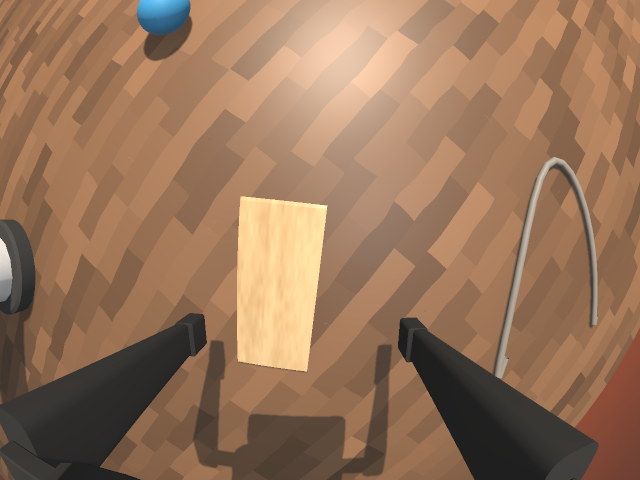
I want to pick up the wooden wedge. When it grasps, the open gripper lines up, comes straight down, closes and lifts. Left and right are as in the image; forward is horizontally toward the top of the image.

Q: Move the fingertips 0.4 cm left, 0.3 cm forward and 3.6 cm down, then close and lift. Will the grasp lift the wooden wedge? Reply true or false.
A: true
